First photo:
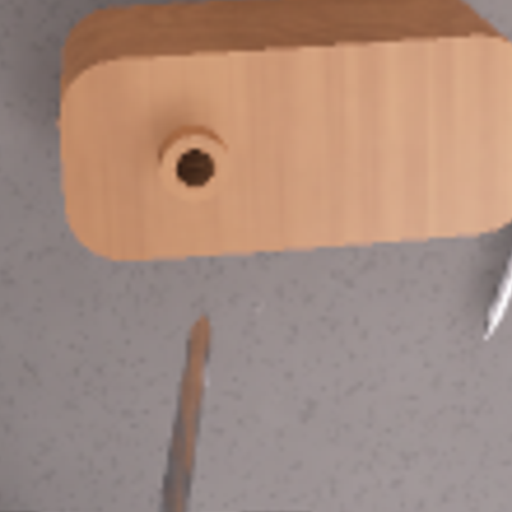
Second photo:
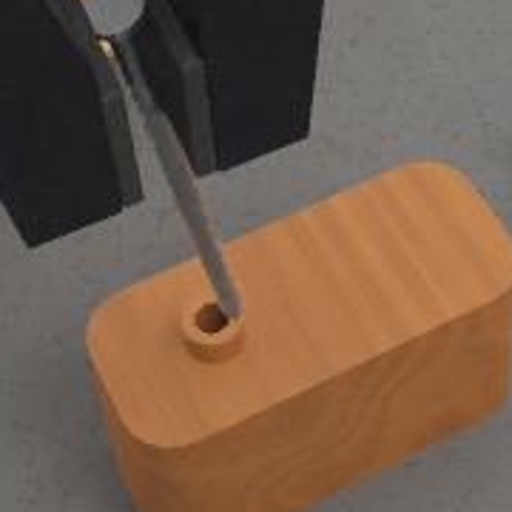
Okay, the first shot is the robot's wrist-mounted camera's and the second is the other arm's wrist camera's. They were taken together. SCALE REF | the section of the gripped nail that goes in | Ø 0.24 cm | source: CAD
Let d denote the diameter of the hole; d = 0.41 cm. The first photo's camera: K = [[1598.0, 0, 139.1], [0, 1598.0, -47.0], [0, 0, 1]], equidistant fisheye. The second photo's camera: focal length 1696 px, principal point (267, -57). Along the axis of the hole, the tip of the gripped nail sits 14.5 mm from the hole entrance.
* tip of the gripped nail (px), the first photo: (204, 314)
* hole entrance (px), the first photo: (195, 168)
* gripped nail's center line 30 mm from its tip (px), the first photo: (176, 490)
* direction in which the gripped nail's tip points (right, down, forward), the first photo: [0.11, -0.28, 0.95]
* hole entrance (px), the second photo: (211, 317)
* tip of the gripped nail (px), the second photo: (237, 319)
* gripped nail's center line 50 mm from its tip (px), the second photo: (139, 76)
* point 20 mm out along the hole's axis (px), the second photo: (196, 215)
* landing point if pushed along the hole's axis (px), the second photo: (246, 390)
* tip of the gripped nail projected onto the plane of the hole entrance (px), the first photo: (194, 262)
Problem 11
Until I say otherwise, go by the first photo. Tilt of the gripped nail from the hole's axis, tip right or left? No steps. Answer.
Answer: right
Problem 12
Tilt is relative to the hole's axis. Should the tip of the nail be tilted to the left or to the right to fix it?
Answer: The tip should be tilted to the left.
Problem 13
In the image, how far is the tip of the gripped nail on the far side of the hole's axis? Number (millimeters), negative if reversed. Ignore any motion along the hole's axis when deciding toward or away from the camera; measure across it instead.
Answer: 10
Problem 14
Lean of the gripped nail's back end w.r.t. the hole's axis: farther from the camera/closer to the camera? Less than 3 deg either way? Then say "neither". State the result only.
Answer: farther
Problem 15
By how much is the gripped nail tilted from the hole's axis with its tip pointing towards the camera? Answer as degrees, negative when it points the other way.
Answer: 5
